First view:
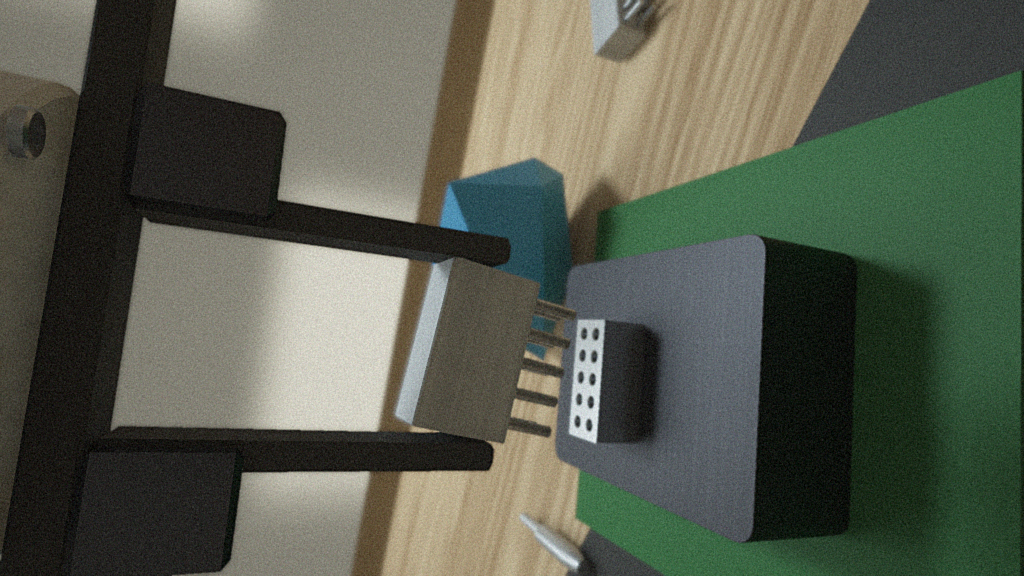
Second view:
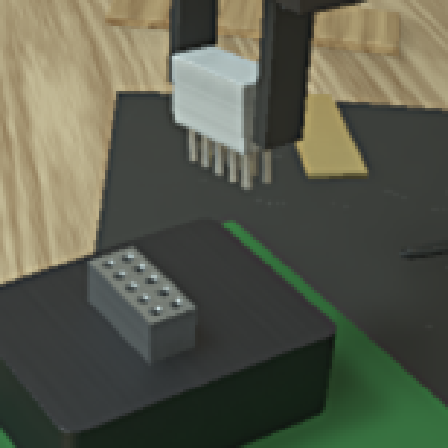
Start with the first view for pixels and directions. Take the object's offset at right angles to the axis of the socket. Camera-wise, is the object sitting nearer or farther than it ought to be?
nearer
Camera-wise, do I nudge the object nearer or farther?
farther
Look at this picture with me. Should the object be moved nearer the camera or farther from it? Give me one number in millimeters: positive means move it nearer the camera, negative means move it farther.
-24 mm
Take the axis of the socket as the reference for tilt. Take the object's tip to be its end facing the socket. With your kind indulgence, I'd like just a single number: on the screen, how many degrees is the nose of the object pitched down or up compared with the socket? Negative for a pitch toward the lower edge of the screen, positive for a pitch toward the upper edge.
-9°
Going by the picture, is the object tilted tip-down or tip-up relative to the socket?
tip-down
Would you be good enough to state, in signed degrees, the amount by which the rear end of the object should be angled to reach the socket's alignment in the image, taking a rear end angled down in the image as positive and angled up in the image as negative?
+9°
